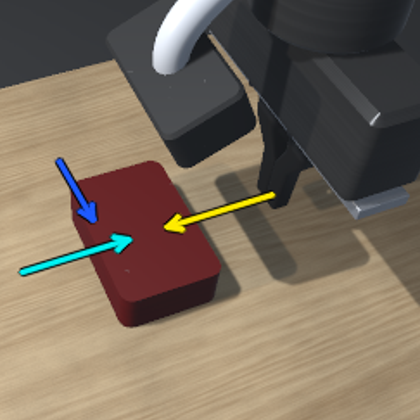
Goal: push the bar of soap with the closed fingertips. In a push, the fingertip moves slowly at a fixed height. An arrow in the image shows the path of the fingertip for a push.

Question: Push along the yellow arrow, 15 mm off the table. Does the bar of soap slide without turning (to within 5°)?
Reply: Yes

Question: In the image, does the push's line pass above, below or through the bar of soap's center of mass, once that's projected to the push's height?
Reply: Through it

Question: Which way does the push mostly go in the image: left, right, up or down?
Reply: left

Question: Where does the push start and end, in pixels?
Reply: From [272, 194] to [167, 227]
